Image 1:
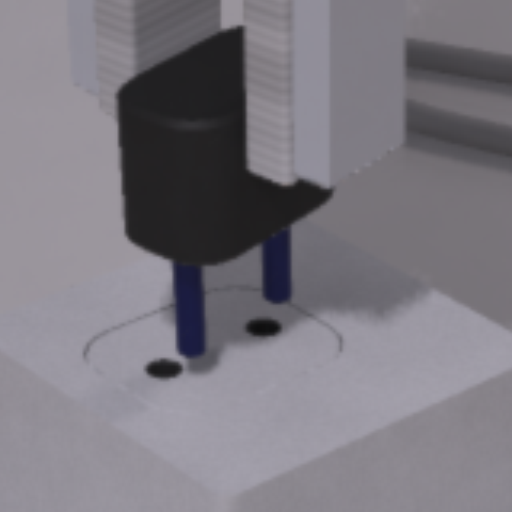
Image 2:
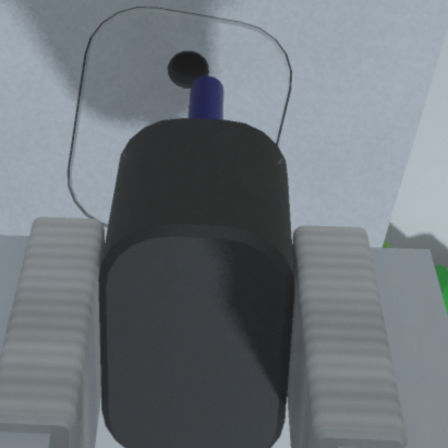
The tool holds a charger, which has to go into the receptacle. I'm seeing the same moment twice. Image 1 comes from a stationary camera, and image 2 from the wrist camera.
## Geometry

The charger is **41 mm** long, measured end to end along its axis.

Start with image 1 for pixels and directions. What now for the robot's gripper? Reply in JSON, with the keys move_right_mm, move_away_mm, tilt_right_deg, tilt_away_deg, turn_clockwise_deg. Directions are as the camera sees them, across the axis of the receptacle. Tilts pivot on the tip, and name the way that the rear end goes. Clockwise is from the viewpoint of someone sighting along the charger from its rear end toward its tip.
{"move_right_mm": -3.1, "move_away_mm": 2.7, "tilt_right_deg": 2, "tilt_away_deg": 2, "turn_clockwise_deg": 9}
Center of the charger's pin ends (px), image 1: [235, 324]
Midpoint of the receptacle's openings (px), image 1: [214, 347]
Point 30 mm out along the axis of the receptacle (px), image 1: [215, 165]
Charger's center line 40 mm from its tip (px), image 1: [224, 78]
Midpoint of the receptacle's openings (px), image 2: [176, 131]
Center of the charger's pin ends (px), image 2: [205, 151]
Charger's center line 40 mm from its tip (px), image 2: [194, 351]
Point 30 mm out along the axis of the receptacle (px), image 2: [166, 251]
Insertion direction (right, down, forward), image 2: [0.08, -0.44, 0.90]
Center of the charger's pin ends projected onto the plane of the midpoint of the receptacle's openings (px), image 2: [206, 132]
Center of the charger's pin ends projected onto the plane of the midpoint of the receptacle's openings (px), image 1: [235, 357]
